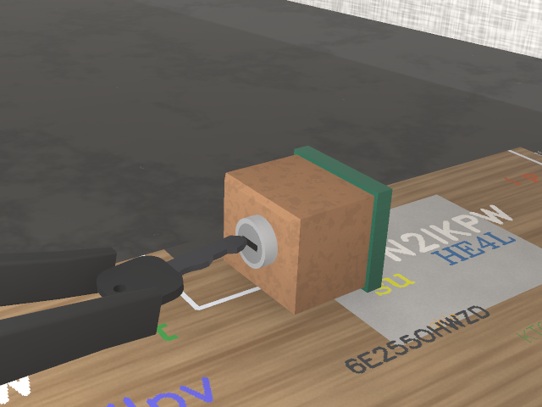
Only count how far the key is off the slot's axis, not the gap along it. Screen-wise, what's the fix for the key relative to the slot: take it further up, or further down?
Take it further down on the screen.
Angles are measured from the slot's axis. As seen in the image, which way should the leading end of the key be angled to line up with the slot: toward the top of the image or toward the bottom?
bottom
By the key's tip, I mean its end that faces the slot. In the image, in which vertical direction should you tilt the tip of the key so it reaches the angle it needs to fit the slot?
Down
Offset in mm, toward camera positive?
-2.3 mm
